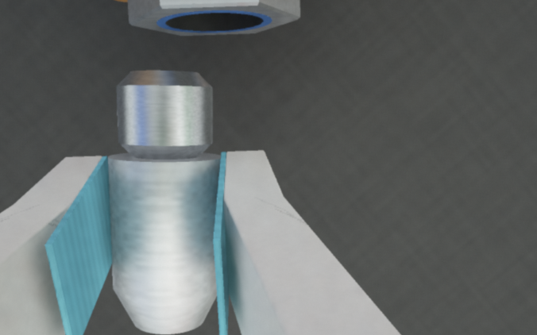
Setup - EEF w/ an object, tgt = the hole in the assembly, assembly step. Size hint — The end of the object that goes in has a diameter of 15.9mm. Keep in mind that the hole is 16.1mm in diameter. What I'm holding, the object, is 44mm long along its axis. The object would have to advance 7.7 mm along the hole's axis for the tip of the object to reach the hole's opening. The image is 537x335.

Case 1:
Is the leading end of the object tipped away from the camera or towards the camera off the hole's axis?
Towards
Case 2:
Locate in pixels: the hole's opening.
[214, 22]
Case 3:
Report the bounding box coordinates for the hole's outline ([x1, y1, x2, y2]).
[165, 12, 263, 31]
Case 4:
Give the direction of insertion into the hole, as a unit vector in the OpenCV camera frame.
[-0.03, -0.99, -0.16]
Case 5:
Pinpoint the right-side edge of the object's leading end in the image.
[198, 73]
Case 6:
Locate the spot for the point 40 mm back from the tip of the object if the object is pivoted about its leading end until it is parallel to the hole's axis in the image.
[177, 302]
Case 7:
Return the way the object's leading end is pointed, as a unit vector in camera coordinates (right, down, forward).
[0.01, -0.98, -0.20]
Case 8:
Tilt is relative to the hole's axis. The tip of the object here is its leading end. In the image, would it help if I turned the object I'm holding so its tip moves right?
No
